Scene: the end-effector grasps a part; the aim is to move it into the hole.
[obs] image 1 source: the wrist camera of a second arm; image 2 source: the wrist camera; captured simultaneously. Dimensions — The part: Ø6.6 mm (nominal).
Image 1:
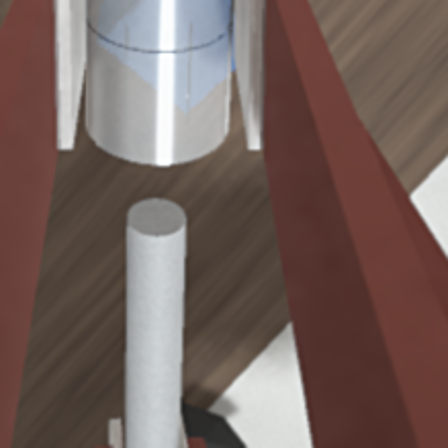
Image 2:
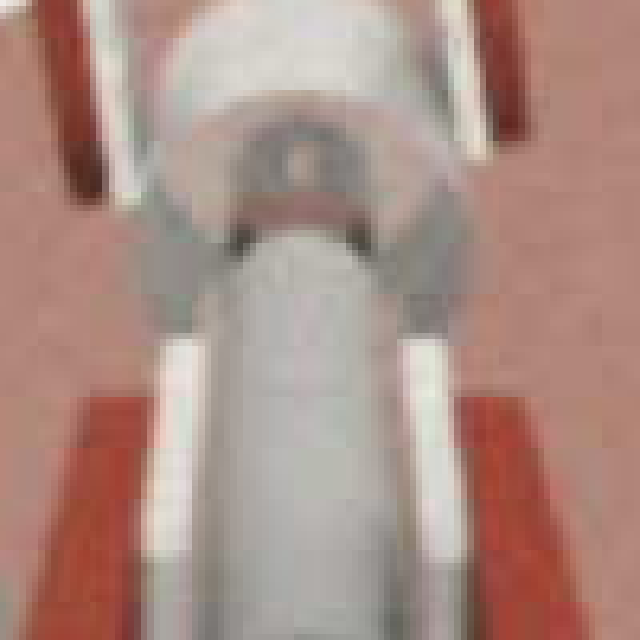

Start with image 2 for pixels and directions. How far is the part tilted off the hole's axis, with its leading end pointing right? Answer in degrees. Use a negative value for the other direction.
0
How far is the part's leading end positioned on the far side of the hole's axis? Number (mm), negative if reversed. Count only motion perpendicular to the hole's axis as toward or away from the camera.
-1.2
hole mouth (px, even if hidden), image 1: (156, 120)
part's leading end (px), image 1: (156, 217)
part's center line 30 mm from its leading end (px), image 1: (152, 419)
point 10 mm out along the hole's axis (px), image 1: (155, 196)
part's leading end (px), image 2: (300, 304)
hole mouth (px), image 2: (300, 253)
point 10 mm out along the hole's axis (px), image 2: (300, 317)
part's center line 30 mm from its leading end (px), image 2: (303, 550)
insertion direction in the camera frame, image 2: [0.03, -0.23, 0.97]
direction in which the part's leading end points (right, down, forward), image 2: [0.03, -0.23, 0.97]
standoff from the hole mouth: 12.0 mm
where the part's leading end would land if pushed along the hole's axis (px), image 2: (300, 228)
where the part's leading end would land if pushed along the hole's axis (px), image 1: (158, 127)
